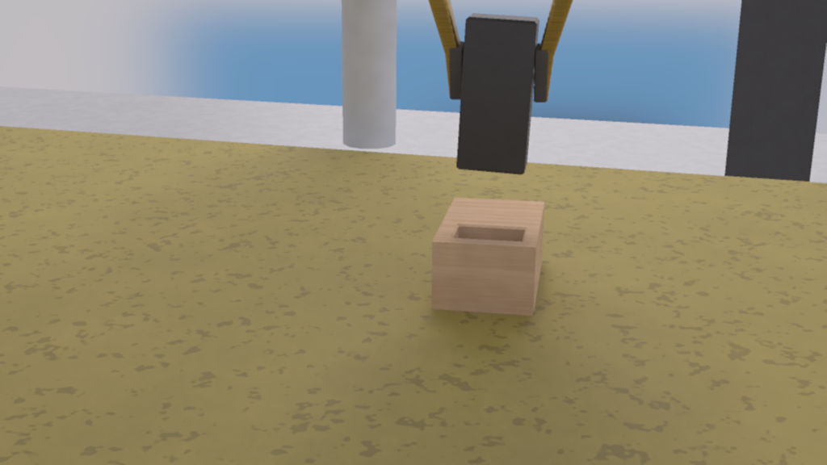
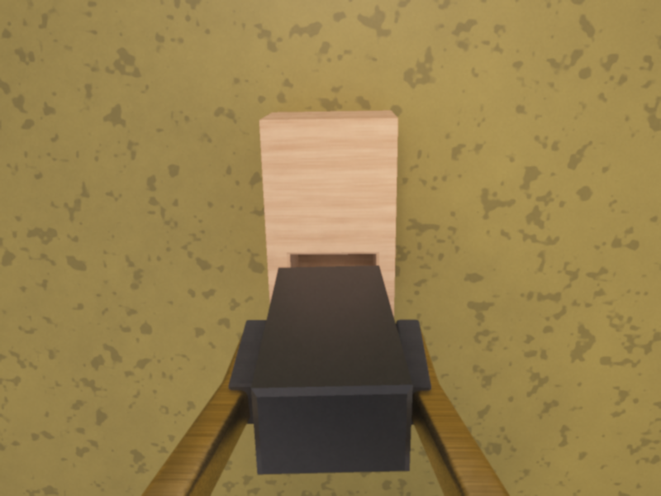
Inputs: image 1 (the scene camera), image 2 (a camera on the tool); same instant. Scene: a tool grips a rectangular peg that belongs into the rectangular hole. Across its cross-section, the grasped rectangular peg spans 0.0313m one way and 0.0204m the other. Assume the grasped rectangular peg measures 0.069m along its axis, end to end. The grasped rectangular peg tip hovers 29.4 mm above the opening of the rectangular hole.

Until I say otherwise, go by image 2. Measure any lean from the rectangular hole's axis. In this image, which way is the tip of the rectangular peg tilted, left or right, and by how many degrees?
Left, 2.6 degrees
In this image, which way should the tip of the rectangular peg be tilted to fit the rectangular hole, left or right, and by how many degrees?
Right, 2.6 degrees
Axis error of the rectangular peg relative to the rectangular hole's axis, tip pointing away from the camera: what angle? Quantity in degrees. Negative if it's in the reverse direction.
0.3
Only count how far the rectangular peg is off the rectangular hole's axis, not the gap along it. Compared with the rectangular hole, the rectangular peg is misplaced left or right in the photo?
Left
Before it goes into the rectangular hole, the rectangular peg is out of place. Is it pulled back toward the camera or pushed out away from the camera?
Pulled back
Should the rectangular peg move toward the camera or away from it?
away
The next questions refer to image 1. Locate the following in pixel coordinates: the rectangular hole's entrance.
(489, 232)
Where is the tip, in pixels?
(492, 167)
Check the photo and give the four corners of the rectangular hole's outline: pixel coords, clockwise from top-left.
(458, 224), (525, 227), (522, 241), (452, 237)
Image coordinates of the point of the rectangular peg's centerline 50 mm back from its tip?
(500, 59)
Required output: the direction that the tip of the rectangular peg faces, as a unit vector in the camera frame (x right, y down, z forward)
[-0.05, 0.95, 0.30]
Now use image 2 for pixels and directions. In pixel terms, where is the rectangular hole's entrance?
(333, 281)
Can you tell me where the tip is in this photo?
(329, 295)
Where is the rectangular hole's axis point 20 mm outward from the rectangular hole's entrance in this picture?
(331, 303)
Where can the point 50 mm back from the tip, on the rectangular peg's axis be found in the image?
(331, 381)
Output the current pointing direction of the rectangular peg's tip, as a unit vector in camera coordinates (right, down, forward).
[-0.01, -0.32, 0.95]
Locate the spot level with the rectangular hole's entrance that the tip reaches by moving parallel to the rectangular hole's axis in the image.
(332, 263)
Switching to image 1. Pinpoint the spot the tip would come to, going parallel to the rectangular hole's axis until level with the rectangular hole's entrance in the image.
(490, 227)
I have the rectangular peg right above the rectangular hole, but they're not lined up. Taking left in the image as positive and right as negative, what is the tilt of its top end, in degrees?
-2.6°
